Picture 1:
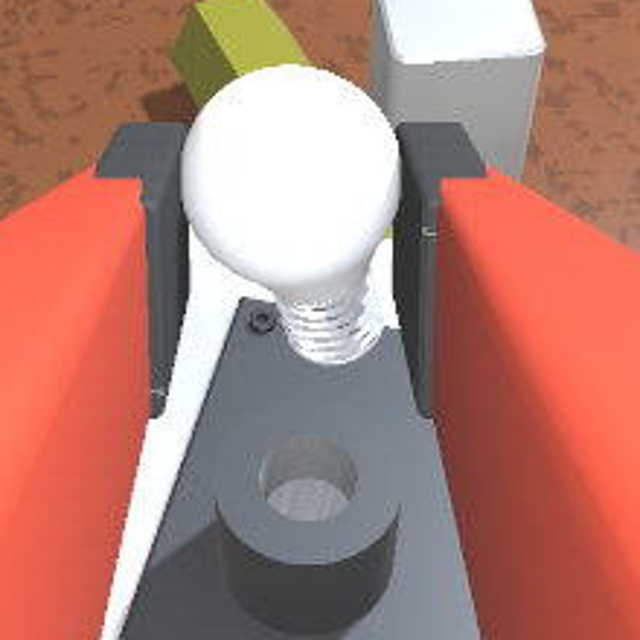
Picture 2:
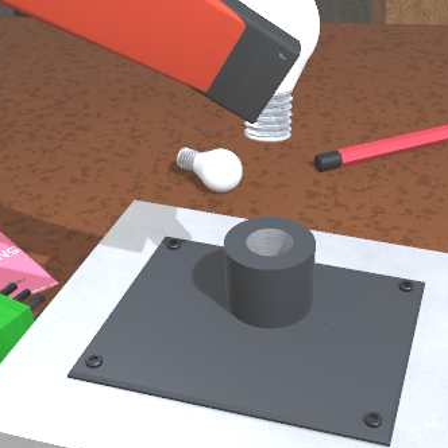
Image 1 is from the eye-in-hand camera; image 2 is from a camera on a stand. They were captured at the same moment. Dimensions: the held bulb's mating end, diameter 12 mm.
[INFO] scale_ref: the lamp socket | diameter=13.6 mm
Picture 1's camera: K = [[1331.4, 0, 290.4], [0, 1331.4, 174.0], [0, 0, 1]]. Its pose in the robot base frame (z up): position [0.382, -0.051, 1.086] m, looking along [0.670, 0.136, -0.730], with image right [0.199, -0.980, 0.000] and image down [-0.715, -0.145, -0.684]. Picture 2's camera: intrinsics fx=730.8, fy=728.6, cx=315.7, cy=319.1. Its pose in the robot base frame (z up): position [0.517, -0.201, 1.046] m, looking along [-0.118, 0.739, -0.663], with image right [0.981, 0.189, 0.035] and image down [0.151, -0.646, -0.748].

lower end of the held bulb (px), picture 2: (267, 135)
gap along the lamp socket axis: 3.48 cm
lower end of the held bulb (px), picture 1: (336, 326)
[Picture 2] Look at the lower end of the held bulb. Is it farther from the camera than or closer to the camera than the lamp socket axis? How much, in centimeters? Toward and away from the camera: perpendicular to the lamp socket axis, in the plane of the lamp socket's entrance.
closer, 0.30 cm
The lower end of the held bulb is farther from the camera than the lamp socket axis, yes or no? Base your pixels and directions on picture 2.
no
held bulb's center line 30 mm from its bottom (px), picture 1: (283, 152)
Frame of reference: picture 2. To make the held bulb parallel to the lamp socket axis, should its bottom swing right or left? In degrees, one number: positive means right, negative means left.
2
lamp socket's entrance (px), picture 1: (308, 476)
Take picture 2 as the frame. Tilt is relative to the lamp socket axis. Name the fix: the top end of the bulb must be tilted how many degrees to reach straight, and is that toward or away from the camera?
12 degrees toward the camera
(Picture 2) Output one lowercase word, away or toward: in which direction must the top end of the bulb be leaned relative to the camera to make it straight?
toward
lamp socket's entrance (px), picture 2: (269, 241)
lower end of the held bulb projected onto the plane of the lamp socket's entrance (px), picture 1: (329, 478)
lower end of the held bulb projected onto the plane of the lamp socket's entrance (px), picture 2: (268, 248)
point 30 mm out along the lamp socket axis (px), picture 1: (310, 349)
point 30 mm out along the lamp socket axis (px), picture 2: (269, 147)
